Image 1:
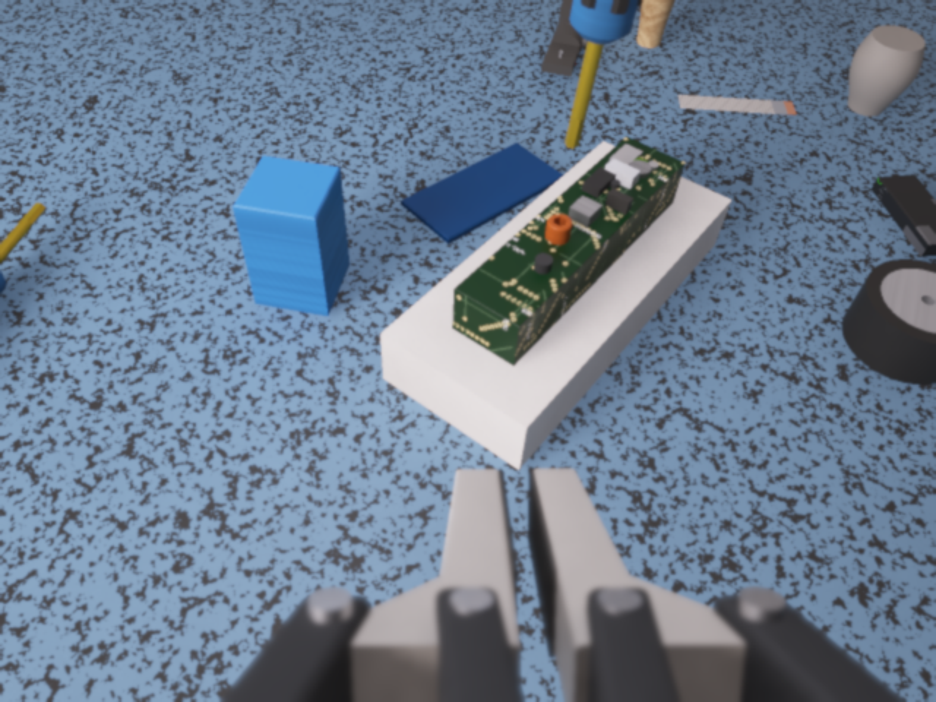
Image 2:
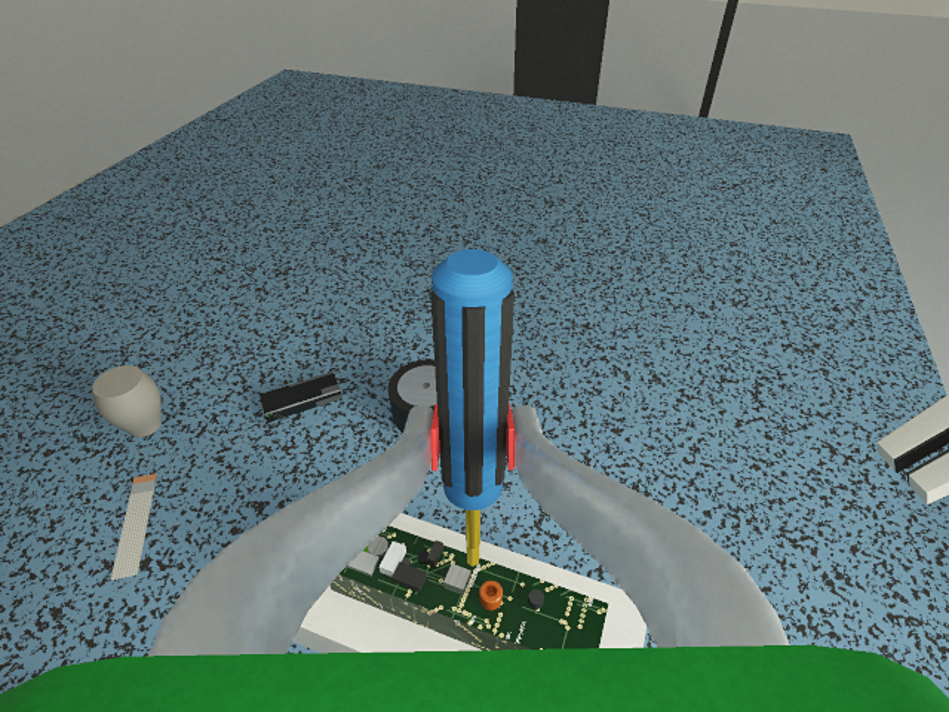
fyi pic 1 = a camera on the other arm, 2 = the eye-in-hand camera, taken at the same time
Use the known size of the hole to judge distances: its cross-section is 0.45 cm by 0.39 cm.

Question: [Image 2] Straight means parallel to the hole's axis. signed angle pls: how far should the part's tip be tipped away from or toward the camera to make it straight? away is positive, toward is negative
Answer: +3°
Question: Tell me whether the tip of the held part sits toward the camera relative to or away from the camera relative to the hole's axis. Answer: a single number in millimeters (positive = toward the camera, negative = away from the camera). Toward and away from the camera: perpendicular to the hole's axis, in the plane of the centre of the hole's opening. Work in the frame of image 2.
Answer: 1.1
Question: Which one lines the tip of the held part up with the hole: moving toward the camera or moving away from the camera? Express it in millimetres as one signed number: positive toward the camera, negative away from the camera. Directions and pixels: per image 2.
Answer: -1.1
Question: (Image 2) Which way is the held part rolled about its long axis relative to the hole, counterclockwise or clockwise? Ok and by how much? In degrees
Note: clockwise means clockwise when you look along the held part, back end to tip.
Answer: Can't tell exactly from this view: somewhere between 5° clockwise and 23° counterclockwise. A closer look or another angle would help.
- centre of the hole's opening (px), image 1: (560,221)
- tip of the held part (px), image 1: (571,144)
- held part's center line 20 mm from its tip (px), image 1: (586,83)
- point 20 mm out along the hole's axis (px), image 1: (569,167)
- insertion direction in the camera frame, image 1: [-0.03, 0.64, 0.77]
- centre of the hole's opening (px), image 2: (491,591)
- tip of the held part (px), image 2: (473,560)
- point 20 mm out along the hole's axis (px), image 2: (491,562)
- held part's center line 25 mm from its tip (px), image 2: (473,512)
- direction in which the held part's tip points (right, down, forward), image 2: [-0.01, 0.77, 0.64]
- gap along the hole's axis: 23.7 mm
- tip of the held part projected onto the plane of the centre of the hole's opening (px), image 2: (474,594)
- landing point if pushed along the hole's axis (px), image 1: (560,208)
